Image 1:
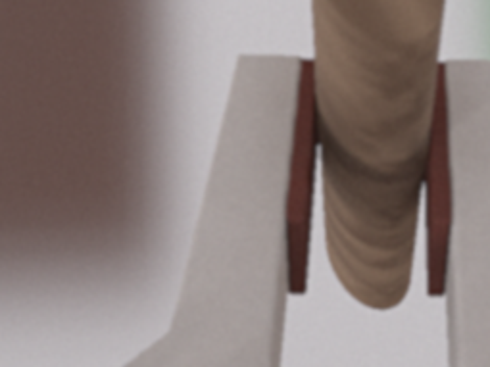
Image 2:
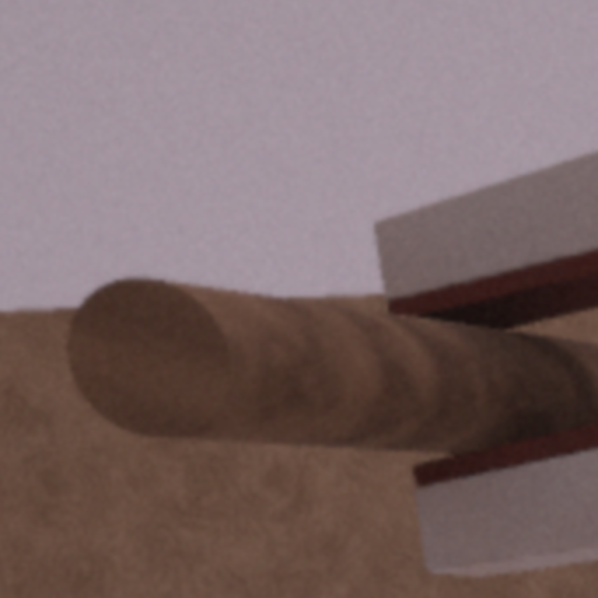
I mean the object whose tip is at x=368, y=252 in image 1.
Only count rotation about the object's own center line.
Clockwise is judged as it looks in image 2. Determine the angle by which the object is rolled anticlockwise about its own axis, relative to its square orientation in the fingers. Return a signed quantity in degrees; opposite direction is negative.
-27
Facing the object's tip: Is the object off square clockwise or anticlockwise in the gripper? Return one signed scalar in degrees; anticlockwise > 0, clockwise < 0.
-27
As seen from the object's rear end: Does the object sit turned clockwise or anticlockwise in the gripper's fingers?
Anticlockwise
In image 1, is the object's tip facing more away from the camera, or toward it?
Away
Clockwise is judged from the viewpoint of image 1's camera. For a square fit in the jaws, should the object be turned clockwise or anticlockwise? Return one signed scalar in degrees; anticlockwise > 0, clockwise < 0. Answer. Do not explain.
-27
